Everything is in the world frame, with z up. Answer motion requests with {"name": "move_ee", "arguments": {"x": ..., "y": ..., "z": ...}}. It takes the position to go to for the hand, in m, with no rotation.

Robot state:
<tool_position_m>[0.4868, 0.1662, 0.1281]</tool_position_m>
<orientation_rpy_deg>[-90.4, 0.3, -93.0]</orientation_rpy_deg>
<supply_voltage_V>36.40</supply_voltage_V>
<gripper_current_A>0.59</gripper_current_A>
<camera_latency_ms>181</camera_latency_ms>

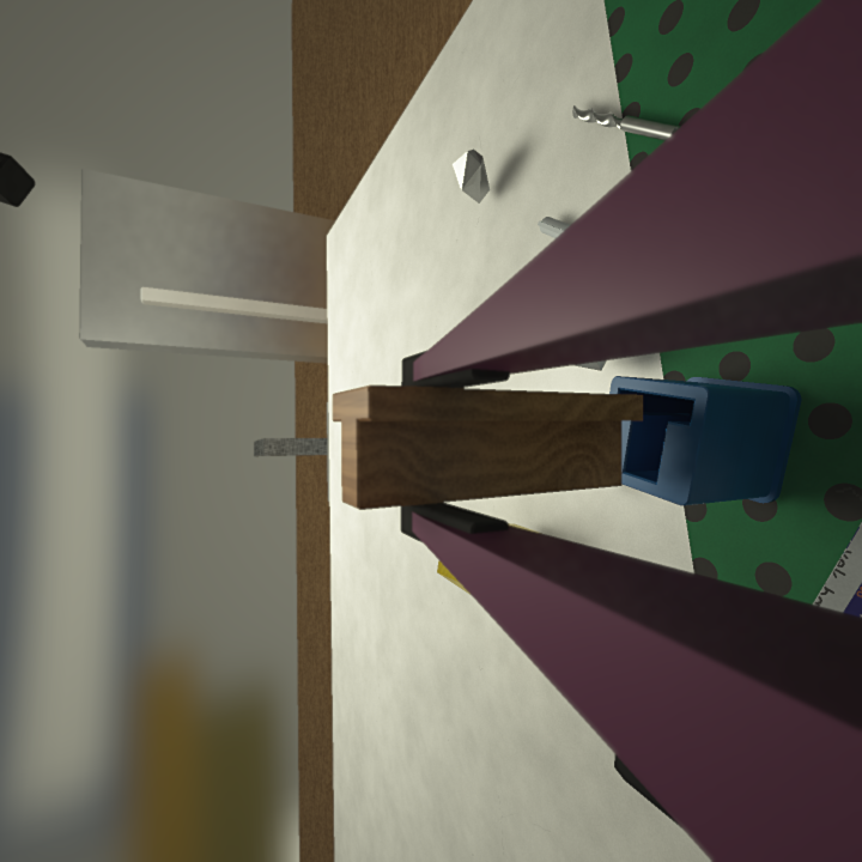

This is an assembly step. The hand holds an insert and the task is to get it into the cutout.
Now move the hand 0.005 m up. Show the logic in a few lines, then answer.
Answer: Now at [0.4868, 0.1662, 0.1281]
Move by [0.0000, 0.0000, 0.0050]
x: 0.4868 + 0.0000 = 0.4868
y: 0.1662 + 0.0000 = 0.1662
z: 0.1281 + 0.0050 = 0.1331
Answer: {"name": "move_ee", "arguments": {"x": 0.4868, "y": 0.1662, "z": 0.1331}}
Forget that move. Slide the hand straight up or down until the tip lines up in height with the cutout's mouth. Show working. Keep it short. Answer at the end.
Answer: Now at [0.4868, 0.1662, 0.1281]
Move by [0.0000, 0.0000, -0.0146]
x: 0.4868 + 0.0000 = 0.4868
y: 0.1662 + 0.0000 = 0.1662
z: 0.1281 - 0.0146 = 0.1135
Answer: {"name": "move_ee", "arguments": {"x": 0.4868, "y": 0.1662, "z": 0.1135}}
